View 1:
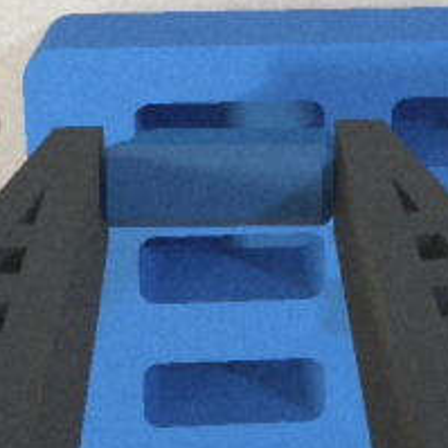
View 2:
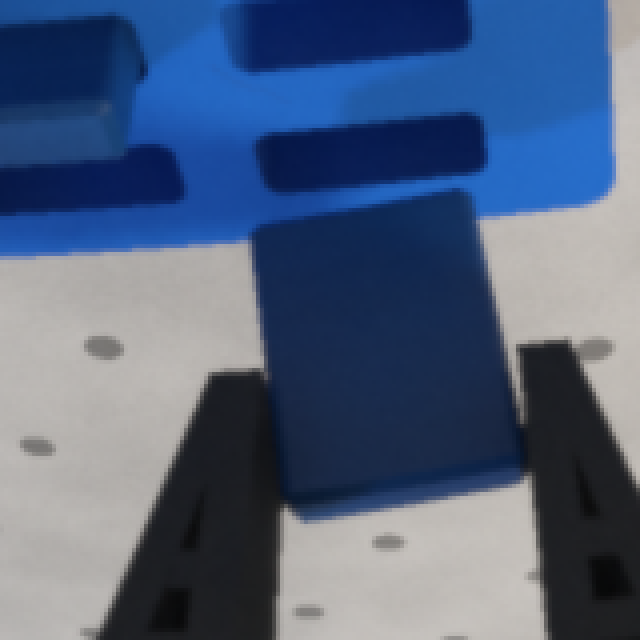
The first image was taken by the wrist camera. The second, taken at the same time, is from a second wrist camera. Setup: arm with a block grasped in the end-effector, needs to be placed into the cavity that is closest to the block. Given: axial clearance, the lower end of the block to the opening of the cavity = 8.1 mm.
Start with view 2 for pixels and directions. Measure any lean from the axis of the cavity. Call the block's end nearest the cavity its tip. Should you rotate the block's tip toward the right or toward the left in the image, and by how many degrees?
Toward the right, 8°

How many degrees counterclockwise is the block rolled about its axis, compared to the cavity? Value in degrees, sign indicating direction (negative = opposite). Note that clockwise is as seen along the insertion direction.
0

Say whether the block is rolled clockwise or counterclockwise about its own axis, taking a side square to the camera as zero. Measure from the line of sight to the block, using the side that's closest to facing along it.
Counterclockwise

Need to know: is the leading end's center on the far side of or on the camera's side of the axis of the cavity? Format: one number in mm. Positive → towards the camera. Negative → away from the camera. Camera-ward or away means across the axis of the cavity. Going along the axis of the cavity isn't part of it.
0

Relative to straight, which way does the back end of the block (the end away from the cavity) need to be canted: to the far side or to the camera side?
Camera side
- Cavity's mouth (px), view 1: (230, 137)
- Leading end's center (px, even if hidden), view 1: (240, 160)
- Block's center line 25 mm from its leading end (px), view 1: (216, 185)
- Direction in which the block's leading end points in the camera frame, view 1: [0.04, 0.03, 1.00]
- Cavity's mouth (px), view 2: (371, 154)
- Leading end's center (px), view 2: (362, 219)
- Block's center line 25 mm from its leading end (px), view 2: (406, 478)
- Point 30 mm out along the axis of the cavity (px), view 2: (376, 417)
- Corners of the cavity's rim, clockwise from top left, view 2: (250, 134), (482, 110), (490, 172), (266, 195)
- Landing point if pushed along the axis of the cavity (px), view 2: (361, 156)
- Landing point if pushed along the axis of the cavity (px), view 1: (238, 136)
